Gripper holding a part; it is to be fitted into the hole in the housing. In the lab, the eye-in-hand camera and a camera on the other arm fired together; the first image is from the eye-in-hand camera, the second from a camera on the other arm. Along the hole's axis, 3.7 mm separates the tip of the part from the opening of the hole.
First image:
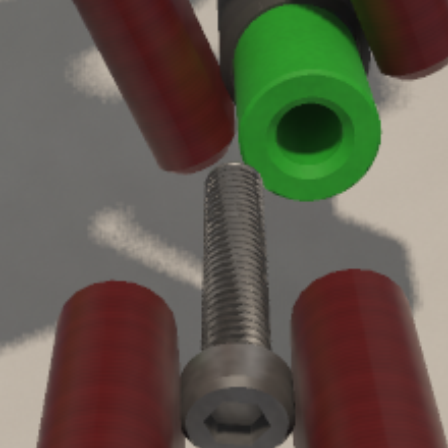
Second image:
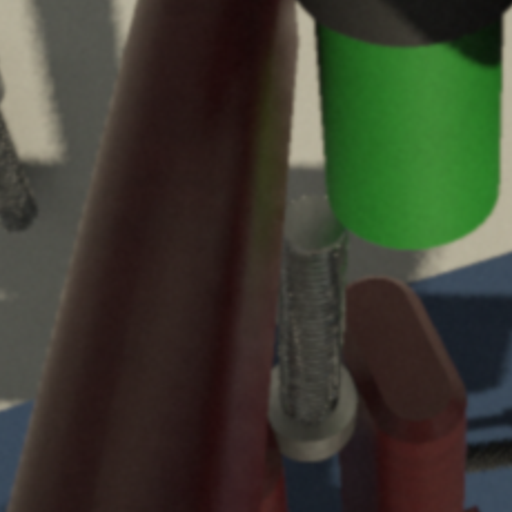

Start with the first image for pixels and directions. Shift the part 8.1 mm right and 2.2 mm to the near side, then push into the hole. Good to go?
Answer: Not yet. Swing the part's tail end 2° right and 9° to the near side, pivoting on its tip. Then make that move, and guide it straight in.
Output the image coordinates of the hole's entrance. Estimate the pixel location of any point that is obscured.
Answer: x=310, y=138
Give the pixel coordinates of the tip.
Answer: x=233, y=185
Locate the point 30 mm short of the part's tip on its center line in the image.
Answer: x=236, y=399
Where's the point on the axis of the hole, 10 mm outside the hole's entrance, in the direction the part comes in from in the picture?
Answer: x=318, y=182
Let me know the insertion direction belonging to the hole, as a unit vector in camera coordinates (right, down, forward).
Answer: [-0.01, -0.52, 0.85]
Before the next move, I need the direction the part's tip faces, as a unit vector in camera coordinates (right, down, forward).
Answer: [0.01, -0.65, 0.76]
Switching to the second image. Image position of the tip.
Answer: x=313, y=222
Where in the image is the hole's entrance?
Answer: x=412, y=187
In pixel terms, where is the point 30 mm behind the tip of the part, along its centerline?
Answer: x=309, y=405
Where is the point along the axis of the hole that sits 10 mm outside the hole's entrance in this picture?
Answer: x=415, y=270
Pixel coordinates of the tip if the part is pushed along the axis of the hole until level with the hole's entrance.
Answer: x=311, y=190
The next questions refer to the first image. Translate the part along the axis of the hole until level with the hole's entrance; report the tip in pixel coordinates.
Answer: x=233, y=169
